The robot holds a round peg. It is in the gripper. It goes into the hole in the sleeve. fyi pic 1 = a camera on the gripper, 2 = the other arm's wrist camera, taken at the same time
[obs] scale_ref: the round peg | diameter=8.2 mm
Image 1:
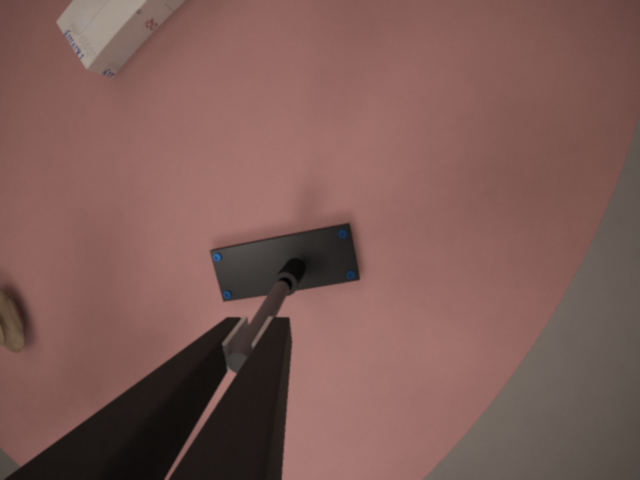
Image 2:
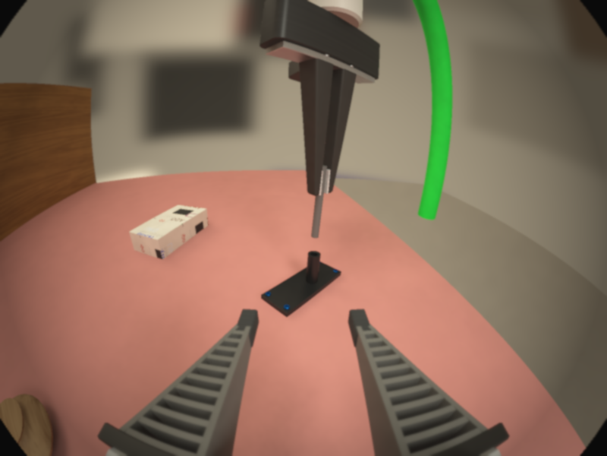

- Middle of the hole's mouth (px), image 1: x=284, y=284
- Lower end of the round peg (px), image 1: x=281, y=288
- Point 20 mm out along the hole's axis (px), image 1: x=277, y=296
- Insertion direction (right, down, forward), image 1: [0.10, -0.19, 0.98]
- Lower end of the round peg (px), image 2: x=314, y=236
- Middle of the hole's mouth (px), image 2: x=314, y=253
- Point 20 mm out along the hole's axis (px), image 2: x=315, y=237
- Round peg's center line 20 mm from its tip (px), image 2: x=316, y=219
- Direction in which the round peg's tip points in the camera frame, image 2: [-0.08, 0.91, 0.41]
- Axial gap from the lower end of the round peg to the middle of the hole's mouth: 19.1 mm
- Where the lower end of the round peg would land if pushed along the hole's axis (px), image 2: x=313, y=251
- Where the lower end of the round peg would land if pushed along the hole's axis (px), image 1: x=288, y=278

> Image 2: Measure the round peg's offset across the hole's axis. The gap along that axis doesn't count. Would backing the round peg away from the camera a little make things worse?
Yes

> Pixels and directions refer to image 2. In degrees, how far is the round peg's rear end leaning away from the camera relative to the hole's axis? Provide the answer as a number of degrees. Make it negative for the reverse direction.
0.3

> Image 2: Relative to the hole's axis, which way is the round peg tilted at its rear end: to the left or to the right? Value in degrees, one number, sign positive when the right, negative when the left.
1.3
